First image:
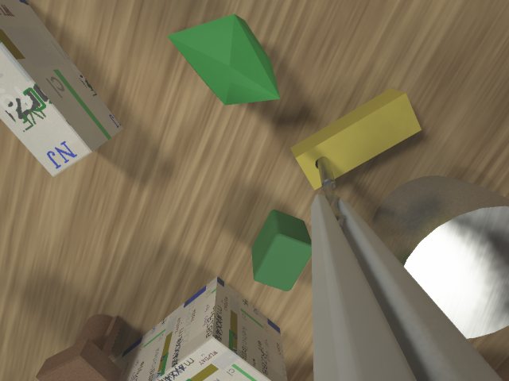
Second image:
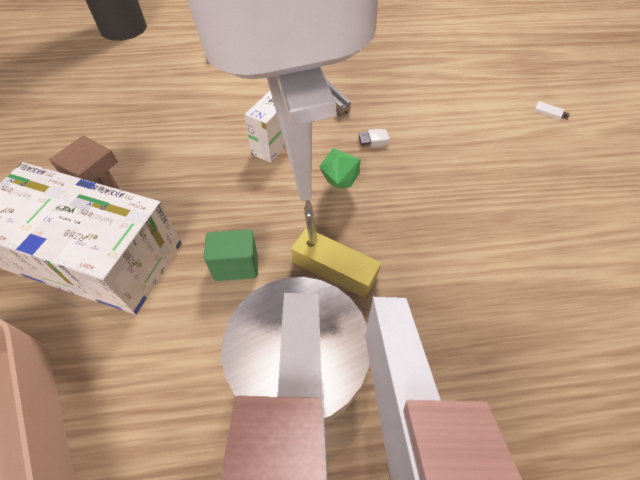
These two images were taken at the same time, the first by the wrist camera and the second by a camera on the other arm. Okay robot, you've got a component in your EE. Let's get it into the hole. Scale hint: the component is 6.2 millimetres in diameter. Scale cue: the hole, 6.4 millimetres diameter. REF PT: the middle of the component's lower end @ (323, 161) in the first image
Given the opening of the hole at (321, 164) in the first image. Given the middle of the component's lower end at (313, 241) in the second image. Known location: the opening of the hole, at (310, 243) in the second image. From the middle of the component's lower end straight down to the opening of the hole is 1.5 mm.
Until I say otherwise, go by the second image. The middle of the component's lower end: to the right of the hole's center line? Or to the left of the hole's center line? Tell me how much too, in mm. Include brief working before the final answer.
Leading end at (313, 241), hole at (310, 243)
Gap along the axis ≈ 1.5 mm
Pushed straight in, it lands at (313, 242)
Its miss has a component of 2.4 px to the right
Scale that way ≈ 1.35 px/mm
Offset = 2.4 / 1.35 = 1.8 mm
So: 1.8 mm right
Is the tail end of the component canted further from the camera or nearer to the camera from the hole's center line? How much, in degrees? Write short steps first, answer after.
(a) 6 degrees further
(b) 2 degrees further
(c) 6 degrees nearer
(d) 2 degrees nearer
If it were straight, the component would be seen about 34° from end-on
It's seen about 40° from end-on
Its tail end leans 40 - 34 = 6° further from the camera, so its leading end points nearer to the camera
So: a
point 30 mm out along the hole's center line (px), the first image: (336, 185)
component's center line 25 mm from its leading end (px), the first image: (327, 180)
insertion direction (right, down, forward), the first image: [-0.04, -0.39, 0.92]
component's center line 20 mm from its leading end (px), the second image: (310, 223)
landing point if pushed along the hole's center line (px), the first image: (322, 160)
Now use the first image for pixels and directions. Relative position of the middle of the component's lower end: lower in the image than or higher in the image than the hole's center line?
higher
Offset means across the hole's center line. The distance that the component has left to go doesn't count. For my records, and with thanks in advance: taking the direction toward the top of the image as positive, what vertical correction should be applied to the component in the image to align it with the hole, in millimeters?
-1.8 mm
